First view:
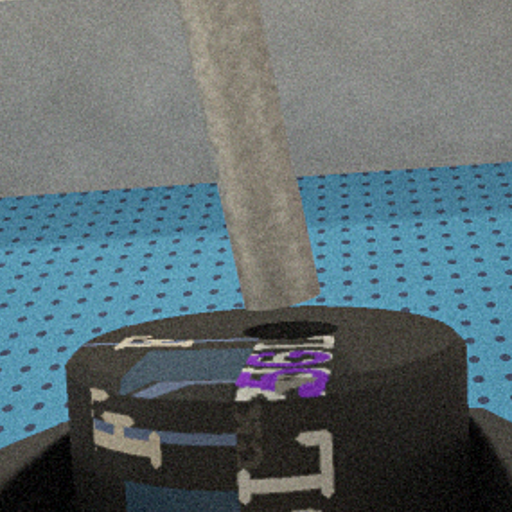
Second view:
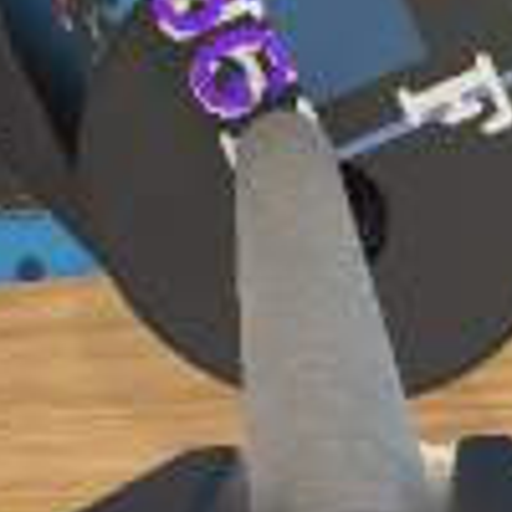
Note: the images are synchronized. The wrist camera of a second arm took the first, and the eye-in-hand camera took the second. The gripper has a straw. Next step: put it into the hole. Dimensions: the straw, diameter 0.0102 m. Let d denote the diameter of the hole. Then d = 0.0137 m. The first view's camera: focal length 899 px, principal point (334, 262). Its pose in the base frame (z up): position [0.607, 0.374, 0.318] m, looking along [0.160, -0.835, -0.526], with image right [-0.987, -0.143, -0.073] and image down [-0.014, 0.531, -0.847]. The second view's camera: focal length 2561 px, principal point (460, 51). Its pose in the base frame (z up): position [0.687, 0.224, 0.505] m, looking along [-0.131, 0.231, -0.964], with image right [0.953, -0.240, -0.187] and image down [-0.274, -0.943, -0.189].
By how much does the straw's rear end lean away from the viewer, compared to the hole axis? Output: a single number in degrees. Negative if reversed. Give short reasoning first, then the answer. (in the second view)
Tip at (283, 159)
50 mm back along its center line: (298, 250)
If it were straight, that would be at (221, 314)
The difference has a component of 82.7 px toward the viewer
At about 11.33 px/mm, that's 82.7 / 11.33 = 7.3 mm
Its rear end leans asin(7.3 / 50) = 8° that way, so its tip points away from the viewer
So: -8

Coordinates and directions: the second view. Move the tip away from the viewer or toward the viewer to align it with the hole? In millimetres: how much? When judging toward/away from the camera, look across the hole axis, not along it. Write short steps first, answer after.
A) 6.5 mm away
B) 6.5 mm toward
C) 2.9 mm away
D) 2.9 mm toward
The second view: tip at (283, 159), hole at (325, 220)
The first view: tip at (283, 299), hole at (290, 329)
Let g be the gap along the axis, d the offset away from the second view's camera, and s the offset to the right in the second view
s ≈ -6.2 mm
In the second view it looks -4.7 mm out along the axis: 0.3 g + 0.95 d + 0.04 s = -4.7
In the first view it looks 4.0 mm out along the axis: 0.98 g + 0.12 d + 0.14 s = 4.0
Solving: g = 5.8 mm, d = -6.5 mm
So: A

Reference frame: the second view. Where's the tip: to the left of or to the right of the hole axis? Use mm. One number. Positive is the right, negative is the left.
-6.2

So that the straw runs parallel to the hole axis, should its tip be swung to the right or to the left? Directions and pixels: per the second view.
right

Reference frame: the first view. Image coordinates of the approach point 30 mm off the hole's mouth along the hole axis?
(281, 117)

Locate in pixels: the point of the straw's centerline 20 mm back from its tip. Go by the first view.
(250, 150)

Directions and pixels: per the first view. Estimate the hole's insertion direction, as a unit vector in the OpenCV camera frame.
[0.04, 0.99, 0.12]

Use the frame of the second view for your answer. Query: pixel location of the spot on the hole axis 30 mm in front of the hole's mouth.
(297, 310)

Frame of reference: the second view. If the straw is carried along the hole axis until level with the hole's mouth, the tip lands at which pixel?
(289, 145)

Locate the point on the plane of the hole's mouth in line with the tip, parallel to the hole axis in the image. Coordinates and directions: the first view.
(284, 342)
